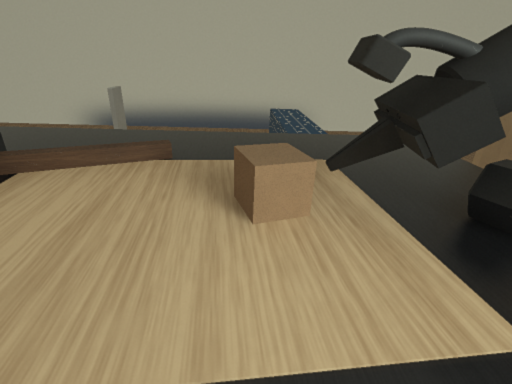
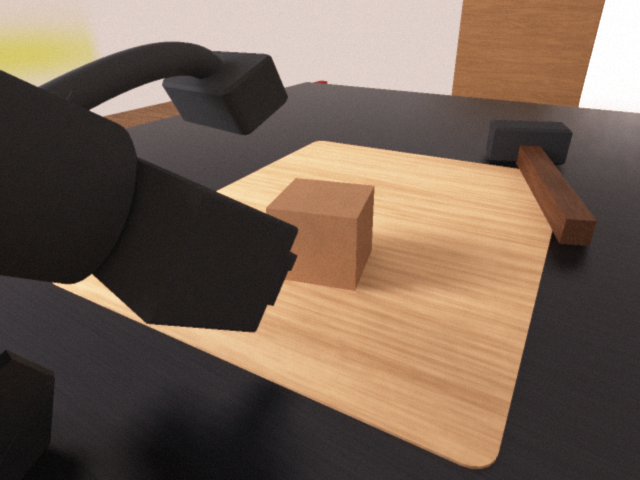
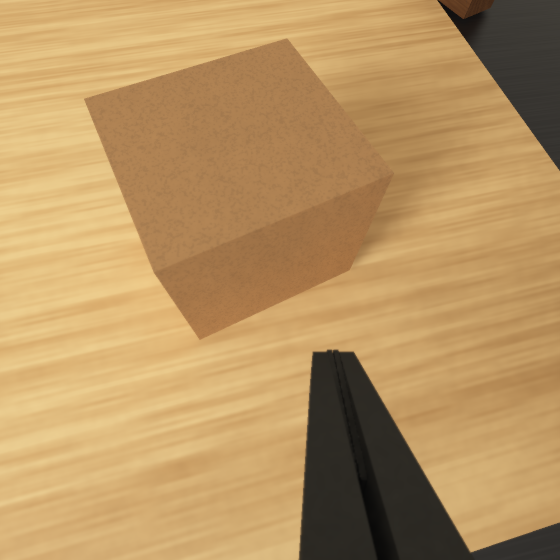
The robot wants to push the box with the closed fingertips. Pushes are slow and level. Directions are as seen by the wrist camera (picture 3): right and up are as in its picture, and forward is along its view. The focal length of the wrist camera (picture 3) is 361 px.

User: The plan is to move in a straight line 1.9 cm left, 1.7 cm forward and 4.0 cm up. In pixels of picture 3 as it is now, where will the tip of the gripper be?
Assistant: [256, 214]

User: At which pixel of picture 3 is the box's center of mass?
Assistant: [240, 199]

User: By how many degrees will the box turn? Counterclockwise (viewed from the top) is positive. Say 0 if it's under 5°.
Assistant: 0

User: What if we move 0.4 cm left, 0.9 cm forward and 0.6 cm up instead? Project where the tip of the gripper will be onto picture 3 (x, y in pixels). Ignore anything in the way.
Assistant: [309, 333]

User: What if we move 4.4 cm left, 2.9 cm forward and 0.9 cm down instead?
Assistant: [181, 371]

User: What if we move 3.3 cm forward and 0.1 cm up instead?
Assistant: [316, 337]
